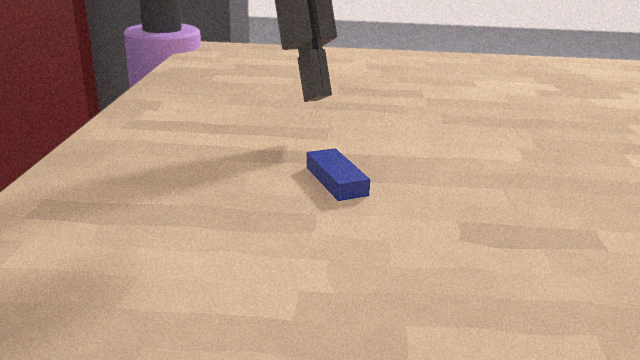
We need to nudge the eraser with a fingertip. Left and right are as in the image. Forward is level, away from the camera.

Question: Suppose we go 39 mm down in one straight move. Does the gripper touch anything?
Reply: Yes.
